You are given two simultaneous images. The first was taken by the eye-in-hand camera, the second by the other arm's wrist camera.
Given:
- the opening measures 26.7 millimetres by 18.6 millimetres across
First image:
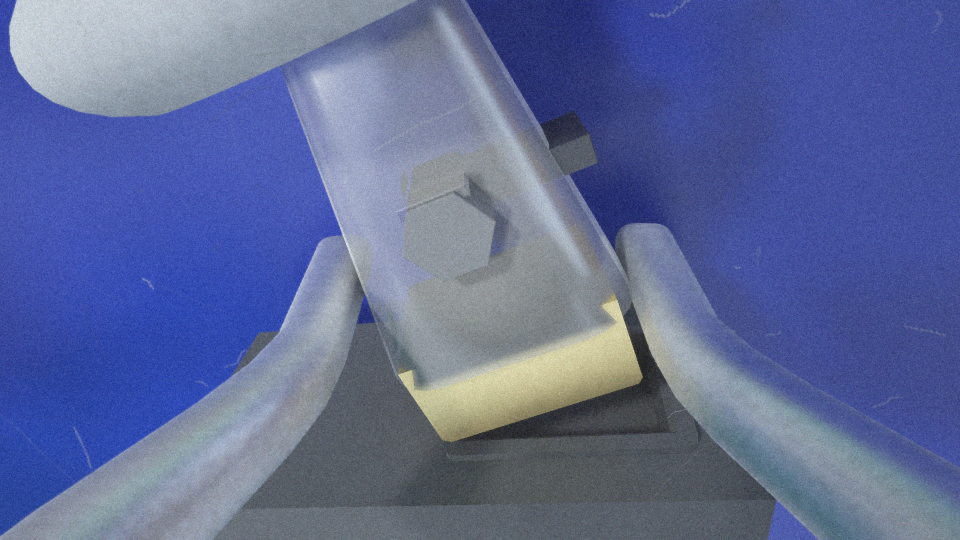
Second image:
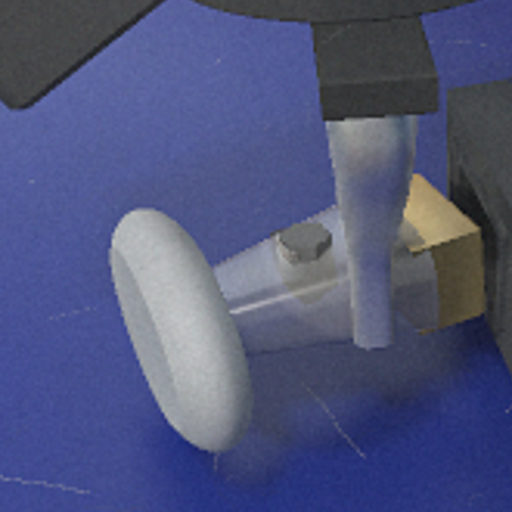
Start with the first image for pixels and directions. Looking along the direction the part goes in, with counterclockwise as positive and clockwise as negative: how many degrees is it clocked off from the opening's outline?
9°

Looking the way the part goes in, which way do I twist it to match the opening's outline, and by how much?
Clockwise, 9°

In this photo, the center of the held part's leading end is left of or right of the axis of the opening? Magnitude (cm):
Left, 0.38 cm

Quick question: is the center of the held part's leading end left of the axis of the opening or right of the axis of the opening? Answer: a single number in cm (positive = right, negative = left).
-0.38

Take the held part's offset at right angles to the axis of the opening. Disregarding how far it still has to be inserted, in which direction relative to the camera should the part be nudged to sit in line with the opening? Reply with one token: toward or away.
away

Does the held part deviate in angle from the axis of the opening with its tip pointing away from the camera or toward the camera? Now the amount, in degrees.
Toward, 1°

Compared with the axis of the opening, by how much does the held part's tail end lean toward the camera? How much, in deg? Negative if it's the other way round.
-1

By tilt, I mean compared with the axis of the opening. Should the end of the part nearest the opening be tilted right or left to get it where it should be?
left

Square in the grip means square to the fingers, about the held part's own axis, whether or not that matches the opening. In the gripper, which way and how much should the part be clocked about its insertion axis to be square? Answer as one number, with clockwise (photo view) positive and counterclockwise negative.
3°
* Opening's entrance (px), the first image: [562, 378]
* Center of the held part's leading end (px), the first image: [533, 366]
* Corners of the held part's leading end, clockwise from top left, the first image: [451, 353], [604, 300], [638, 383], [451, 442]
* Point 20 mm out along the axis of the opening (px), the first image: [546, 268]
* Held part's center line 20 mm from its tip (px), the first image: [478, 252]
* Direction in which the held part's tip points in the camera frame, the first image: [0.38, 0.77, 0.52]
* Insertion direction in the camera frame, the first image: [0.19, 0.80, 0.57]
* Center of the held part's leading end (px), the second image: [452, 240]
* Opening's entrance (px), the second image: [473, 233]
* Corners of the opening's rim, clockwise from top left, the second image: [454, 155], [496, 237], [493, 314], [453, 229]
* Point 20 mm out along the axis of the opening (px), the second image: [372, 251]
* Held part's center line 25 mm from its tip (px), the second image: [330, 279]
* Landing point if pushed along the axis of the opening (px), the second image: [479, 235]
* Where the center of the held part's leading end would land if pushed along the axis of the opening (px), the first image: [538, 392]
